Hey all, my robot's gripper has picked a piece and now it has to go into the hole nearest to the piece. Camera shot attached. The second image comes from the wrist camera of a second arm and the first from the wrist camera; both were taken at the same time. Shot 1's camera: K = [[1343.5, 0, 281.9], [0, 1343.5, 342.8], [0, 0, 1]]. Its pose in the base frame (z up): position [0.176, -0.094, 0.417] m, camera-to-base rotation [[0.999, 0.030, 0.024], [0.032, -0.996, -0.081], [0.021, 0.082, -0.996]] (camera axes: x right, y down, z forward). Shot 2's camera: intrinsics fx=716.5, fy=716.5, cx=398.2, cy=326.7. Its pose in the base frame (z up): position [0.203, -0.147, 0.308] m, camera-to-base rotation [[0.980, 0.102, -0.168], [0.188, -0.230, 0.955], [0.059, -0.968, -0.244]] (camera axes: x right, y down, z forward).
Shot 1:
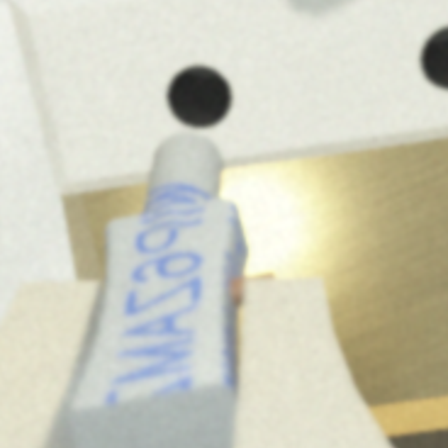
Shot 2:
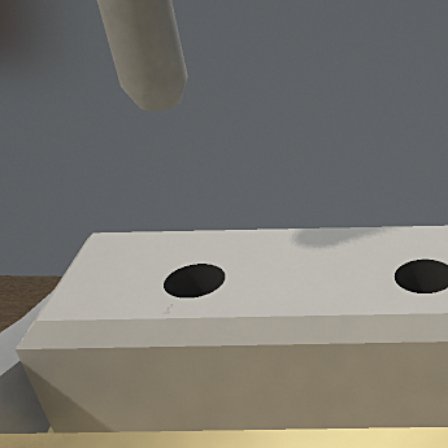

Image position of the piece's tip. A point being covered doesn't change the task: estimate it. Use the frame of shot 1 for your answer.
(189, 155)

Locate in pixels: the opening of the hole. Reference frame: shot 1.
(199, 97)

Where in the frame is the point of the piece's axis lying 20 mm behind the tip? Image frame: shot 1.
(175, 274)

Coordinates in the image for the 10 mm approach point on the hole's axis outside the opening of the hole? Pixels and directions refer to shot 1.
(193, 136)

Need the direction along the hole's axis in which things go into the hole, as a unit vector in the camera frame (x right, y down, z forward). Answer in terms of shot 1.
[-0.01, -0.49, 0.87]

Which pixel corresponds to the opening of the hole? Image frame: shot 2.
(194, 280)

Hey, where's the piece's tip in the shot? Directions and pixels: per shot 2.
(159, 102)

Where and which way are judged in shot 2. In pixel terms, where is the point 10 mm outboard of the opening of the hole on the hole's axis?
(172, 190)

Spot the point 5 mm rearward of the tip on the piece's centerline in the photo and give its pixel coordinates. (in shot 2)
(145, 43)

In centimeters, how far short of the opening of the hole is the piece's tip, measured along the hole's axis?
1.77 cm

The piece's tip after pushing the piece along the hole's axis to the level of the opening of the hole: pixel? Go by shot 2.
(200, 273)

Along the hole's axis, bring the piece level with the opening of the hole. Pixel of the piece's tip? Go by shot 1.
(199, 83)

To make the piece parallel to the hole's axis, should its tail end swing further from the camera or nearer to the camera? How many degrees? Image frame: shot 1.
1° nearer

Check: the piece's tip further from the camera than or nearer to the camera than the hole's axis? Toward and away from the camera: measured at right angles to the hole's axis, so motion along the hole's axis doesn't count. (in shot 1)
Nearer

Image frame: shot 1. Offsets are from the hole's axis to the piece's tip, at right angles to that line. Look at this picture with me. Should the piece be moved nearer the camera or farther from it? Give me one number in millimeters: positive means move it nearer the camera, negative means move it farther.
-1.3 mm

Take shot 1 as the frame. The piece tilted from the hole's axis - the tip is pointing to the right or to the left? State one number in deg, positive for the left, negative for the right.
1
